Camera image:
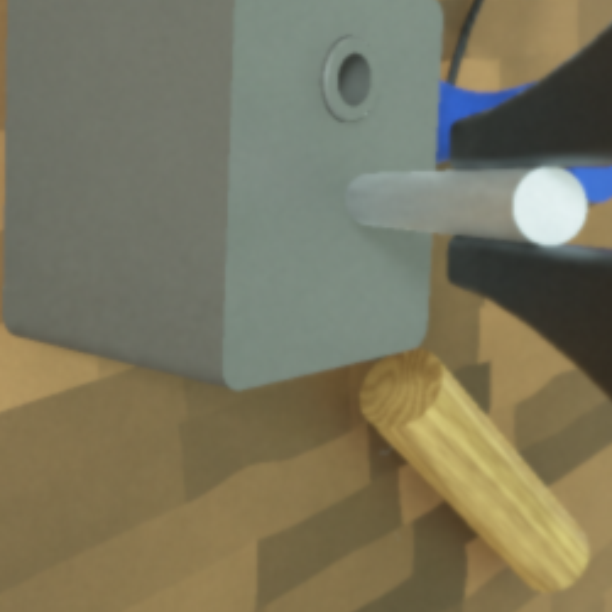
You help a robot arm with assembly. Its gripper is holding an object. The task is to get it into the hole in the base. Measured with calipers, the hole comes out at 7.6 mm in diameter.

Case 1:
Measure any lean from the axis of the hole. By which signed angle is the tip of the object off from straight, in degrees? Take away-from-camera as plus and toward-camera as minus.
+37.6°
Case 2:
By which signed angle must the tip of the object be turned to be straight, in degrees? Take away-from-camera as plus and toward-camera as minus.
-37.6°
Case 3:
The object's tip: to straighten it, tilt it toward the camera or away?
Toward, by 37.6°.
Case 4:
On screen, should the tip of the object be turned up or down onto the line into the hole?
up
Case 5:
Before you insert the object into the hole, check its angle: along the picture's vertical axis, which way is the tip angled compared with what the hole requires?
Down
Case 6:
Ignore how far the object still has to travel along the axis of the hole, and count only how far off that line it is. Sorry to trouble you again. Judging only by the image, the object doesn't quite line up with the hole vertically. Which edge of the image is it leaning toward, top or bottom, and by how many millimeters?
Bottom, 16.6 mm
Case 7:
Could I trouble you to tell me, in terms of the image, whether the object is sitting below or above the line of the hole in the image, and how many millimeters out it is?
Below, 16.6 mm
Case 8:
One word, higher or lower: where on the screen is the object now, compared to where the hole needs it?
lower
